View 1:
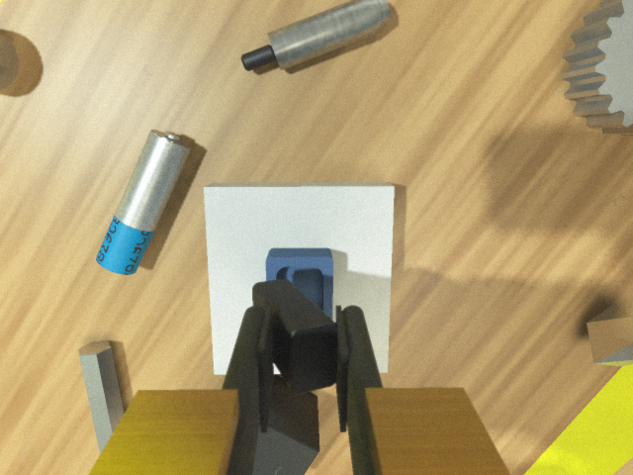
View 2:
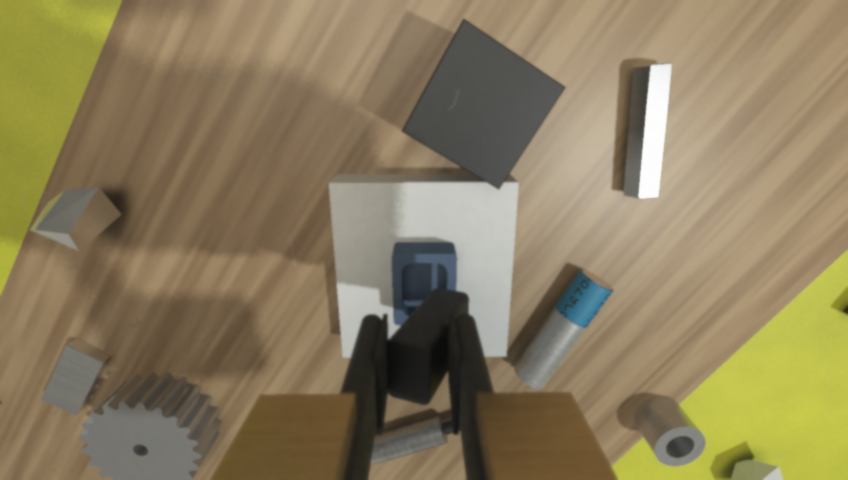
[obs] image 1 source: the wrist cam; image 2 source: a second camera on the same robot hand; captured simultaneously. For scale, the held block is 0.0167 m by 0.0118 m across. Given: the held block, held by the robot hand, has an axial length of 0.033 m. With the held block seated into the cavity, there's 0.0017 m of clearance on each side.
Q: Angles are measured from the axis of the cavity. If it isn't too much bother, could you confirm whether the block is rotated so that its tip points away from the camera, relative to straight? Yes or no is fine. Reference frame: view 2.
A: Yes
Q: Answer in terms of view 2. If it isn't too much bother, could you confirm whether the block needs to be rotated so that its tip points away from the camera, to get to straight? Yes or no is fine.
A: No
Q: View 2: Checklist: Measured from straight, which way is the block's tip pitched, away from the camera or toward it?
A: The tip is pitched 3° away from the camera.
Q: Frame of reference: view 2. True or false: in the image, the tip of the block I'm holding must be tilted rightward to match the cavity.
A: False
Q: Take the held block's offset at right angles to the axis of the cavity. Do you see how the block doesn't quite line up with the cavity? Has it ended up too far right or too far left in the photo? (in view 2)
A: It's ended up too far right.
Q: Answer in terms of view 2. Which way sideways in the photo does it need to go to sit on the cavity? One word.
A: left
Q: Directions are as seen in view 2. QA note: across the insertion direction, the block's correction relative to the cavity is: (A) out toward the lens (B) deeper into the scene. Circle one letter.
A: A
